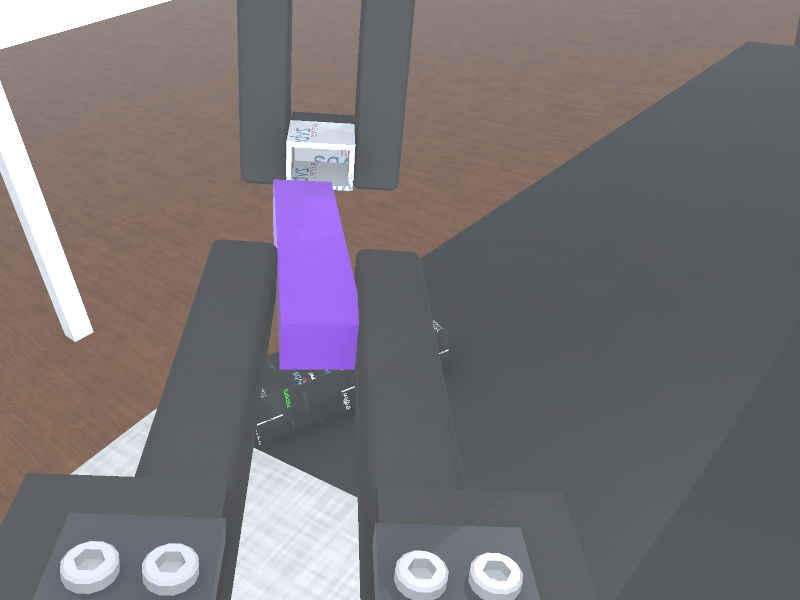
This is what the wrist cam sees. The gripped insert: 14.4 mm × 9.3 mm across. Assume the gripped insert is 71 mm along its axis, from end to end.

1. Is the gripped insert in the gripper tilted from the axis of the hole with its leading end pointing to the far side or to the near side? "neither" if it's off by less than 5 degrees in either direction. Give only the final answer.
neither
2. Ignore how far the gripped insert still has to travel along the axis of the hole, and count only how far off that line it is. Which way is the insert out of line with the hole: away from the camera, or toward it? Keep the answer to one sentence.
It is out of line away from the camera.
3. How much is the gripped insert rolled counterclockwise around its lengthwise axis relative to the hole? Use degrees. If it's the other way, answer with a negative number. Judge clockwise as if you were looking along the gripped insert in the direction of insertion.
-1
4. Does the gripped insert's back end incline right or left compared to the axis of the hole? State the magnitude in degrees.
Right, 5 degrees
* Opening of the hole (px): (320,167)
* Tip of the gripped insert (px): (302,198)
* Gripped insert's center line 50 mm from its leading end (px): (314,290)
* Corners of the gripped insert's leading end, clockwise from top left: (273,179), (331,181), (329,216), (272,214)
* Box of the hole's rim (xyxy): [290, 147, 349, 186]
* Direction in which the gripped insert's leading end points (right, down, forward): [-0.15, -0.47, 0.87]
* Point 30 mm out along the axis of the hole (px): (317,211)
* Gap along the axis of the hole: 11.7 mm
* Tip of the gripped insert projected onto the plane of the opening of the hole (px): (303,181)
